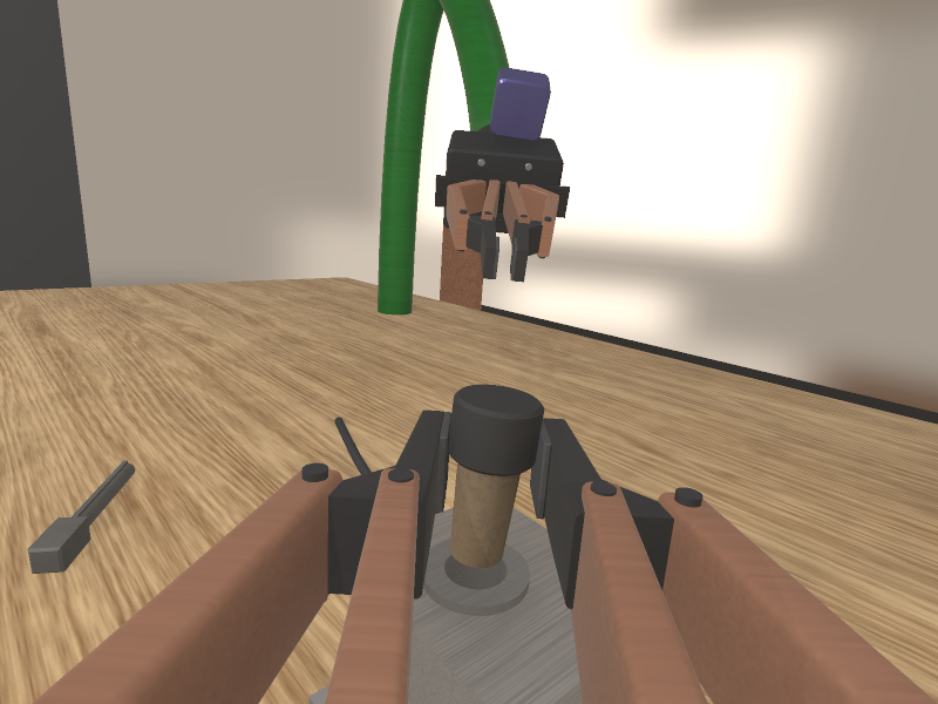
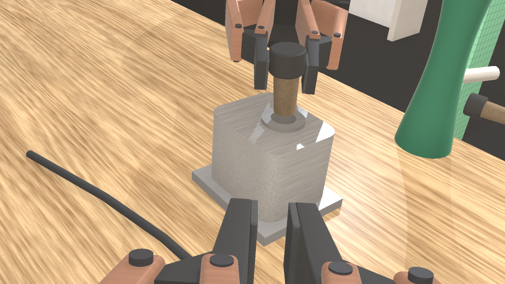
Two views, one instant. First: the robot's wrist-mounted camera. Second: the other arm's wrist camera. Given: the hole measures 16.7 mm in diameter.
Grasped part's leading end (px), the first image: (476, 550)
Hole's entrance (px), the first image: (475, 567)
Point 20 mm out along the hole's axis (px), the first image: (481, 500)
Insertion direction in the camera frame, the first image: [-0.07, 0.96, 0.26]
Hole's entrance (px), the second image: (283, 117)
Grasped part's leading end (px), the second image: (284, 110)
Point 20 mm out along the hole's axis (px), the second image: (286, 89)
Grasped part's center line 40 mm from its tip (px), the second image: (287, 52)
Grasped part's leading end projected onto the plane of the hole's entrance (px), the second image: (283, 117)
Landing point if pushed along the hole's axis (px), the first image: (475, 567)
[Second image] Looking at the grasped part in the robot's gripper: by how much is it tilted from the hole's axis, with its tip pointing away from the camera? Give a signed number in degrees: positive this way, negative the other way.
0.8
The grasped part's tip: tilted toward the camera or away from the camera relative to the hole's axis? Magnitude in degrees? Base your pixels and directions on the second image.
Away, 0.8 deg
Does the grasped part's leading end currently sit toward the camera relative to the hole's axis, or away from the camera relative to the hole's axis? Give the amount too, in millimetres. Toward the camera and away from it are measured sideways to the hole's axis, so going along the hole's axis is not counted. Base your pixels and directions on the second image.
0 mm
